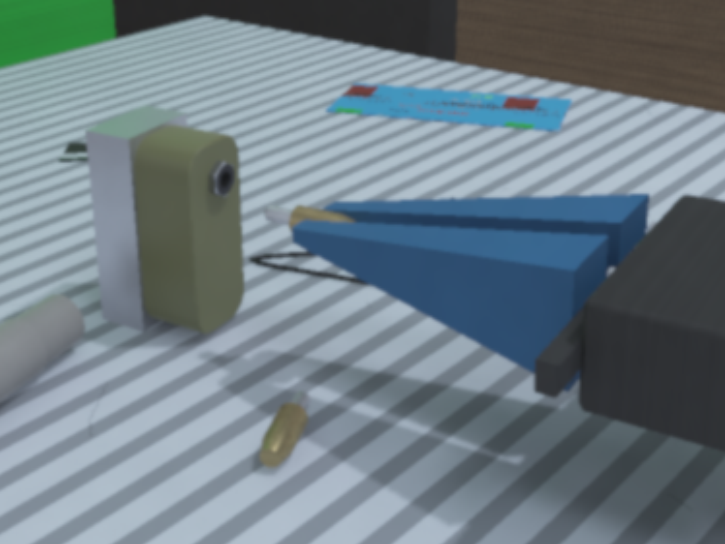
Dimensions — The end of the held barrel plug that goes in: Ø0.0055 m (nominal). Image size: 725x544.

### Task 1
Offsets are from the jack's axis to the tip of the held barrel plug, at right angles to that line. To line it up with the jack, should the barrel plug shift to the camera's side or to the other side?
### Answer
the other side
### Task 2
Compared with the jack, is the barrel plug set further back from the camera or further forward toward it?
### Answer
Further forward
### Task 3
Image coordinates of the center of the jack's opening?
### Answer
[225, 179]
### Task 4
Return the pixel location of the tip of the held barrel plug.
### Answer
[267, 212]
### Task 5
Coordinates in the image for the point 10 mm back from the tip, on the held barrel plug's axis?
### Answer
[293, 218]
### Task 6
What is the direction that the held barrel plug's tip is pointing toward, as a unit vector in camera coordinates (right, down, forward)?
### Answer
[-0.85, -0.18, 0.50]
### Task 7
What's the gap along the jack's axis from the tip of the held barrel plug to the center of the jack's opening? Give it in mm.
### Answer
21.2 mm
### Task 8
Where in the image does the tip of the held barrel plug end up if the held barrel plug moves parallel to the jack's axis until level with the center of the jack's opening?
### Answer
[215, 200]
